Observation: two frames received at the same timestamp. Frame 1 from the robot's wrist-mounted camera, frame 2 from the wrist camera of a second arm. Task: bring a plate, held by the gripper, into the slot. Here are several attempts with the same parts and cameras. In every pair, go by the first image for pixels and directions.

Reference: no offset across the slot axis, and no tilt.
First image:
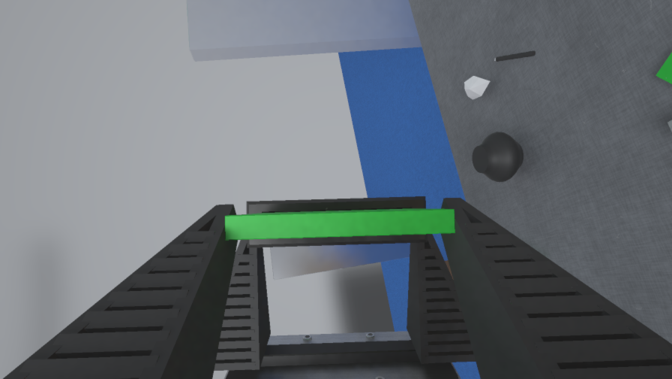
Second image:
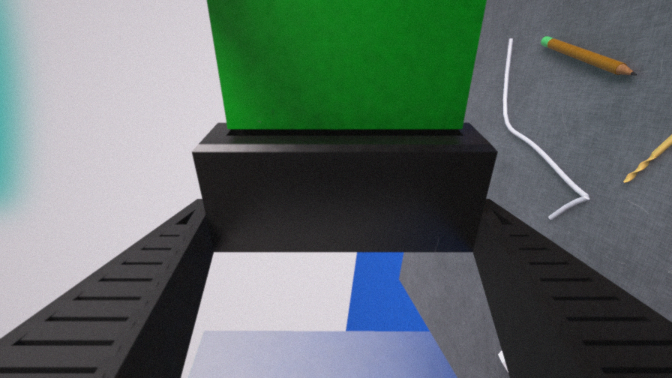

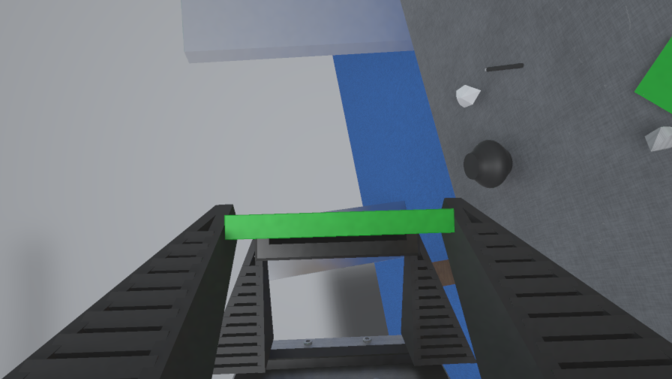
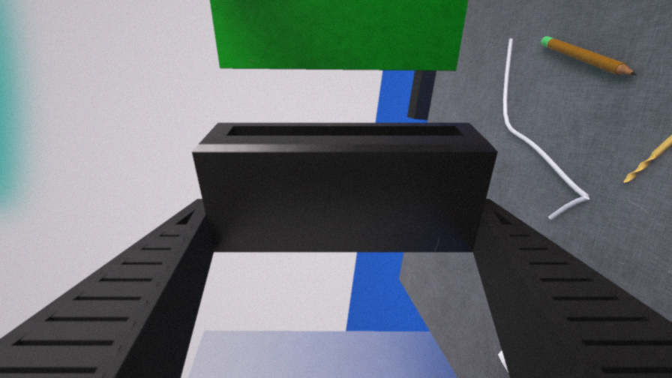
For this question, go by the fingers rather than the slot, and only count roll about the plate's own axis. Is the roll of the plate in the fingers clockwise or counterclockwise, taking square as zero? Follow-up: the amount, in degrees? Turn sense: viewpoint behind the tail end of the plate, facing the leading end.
0 degrees
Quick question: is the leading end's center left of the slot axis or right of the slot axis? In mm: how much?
1.9 mm left
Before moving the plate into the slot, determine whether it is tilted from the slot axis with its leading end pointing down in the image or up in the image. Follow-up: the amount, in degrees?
1 degree down
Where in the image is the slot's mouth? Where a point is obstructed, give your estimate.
(338, 234)
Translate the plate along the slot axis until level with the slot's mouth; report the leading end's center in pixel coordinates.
(333, 218)
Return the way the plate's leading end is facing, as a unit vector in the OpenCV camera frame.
[-0.04, 0.07, 1.00]

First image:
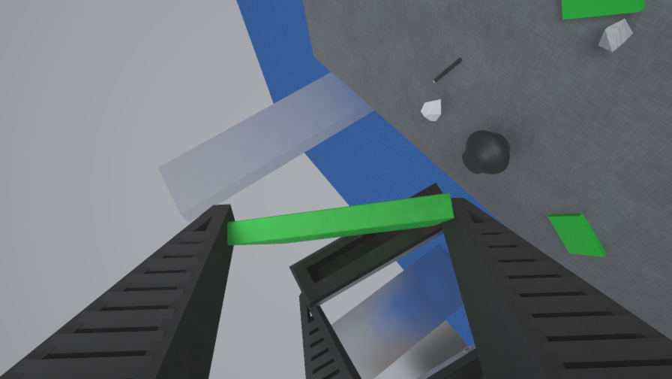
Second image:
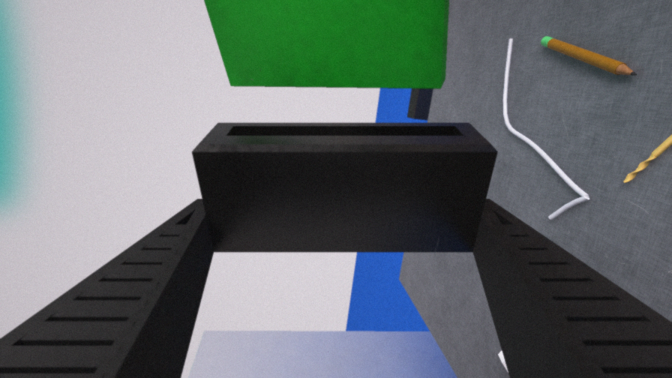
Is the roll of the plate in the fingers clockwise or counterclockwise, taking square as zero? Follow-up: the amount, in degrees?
5 degrees counterclockwise
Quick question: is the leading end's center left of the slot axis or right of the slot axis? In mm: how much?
7.0 mm left
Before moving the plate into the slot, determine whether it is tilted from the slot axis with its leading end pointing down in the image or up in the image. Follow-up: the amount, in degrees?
8 degrees up
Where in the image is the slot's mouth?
(373, 239)
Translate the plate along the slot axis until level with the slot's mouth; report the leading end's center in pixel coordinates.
(356, 231)
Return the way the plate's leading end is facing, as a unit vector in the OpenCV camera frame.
[0.17, 0.14, 0.98]

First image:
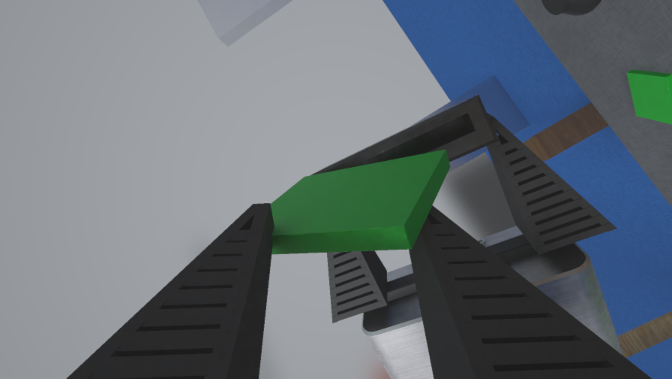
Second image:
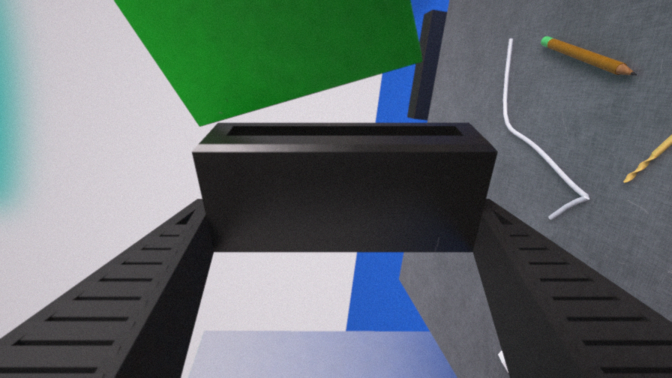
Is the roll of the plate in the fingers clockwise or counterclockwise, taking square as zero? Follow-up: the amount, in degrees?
21 degrees counterclockwise
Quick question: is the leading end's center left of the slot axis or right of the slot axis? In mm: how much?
9.5 mm left
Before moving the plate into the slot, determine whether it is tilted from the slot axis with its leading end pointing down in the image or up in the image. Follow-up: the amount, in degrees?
16 degrees up
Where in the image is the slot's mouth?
(396, 156)
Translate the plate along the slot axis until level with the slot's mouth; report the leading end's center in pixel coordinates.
(372, 168)
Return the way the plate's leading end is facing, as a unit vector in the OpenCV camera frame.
[0.44, -0.44, 0.78]

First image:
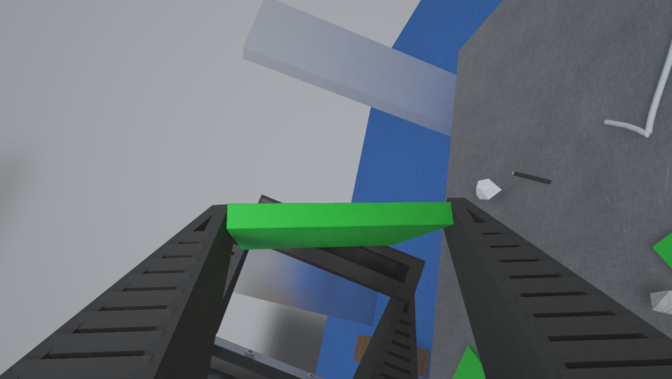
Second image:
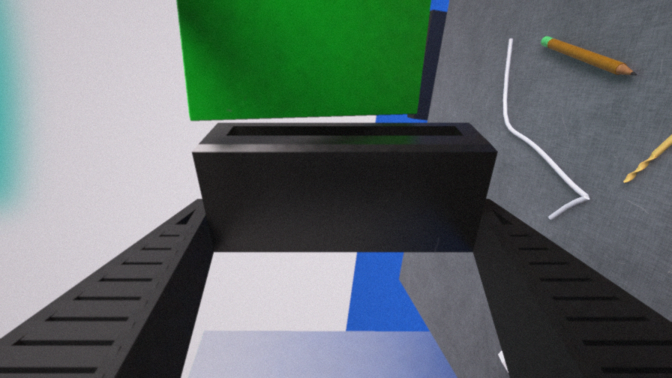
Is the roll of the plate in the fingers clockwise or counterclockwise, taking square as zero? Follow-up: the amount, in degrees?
1 degree counterclockwise
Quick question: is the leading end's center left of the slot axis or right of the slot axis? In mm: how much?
7.1 mm left
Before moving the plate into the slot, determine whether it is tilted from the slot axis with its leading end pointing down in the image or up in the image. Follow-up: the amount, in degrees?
7 degrees down
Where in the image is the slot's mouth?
(337, 246)
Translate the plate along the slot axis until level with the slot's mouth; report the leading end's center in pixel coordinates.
(320, 239)
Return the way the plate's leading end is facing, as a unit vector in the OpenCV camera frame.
[-0.18, 0.27, 0.95]

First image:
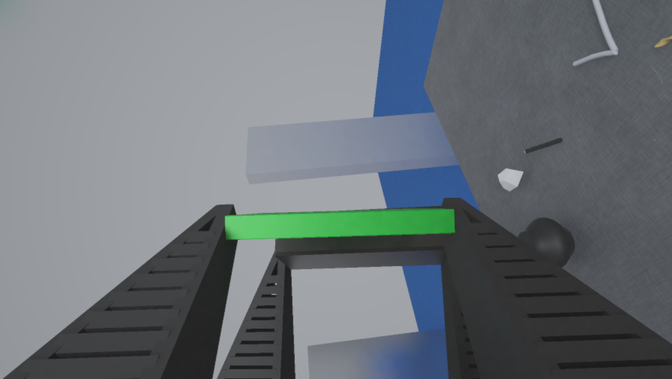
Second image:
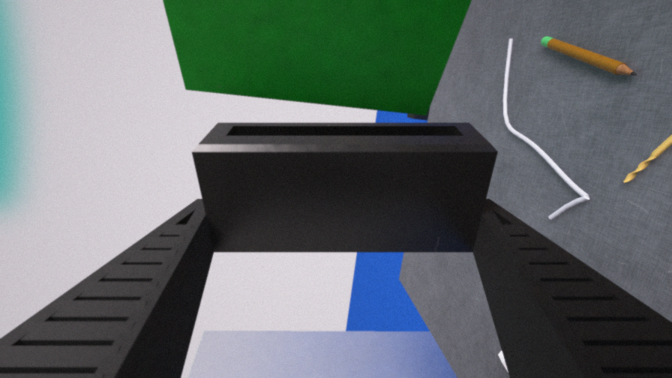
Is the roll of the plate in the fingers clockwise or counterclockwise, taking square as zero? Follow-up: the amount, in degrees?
0 degrees
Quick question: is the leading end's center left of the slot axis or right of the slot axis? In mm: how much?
8.3 mm left
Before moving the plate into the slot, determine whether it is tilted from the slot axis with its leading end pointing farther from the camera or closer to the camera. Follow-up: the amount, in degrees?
21 degrees farther
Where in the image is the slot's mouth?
(360, 226)
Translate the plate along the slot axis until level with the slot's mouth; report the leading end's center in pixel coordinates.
(339, 225)
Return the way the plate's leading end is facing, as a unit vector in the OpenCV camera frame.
[-0.01, 0.05, 1.00]
